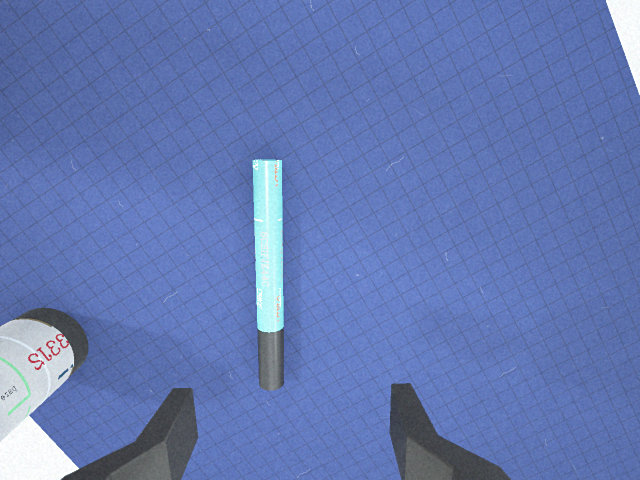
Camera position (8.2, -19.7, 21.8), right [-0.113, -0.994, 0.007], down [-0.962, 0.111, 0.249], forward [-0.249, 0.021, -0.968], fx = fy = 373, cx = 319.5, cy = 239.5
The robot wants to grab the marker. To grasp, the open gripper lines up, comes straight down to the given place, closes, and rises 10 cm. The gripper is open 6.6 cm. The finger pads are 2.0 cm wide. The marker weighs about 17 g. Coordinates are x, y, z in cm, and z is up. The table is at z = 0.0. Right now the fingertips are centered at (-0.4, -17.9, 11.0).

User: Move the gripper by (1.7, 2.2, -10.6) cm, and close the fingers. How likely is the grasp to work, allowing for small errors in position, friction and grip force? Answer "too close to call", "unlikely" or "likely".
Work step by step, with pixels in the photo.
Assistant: Open fingertips: (209, 270) and (318, 267)
Their height above the table: 0.4 cm
Way in: clear.
The fingers overlap it by 1.2 cm from their tips.
Width at the pads: 1.5 cm
Once gripped, the pads press on it head-on.
Weight: about 17 g
Center of mass: (269, 280), 0.6 cm horizontally from the middle of where it's gripped
The pads can hold that.
Answer: likely
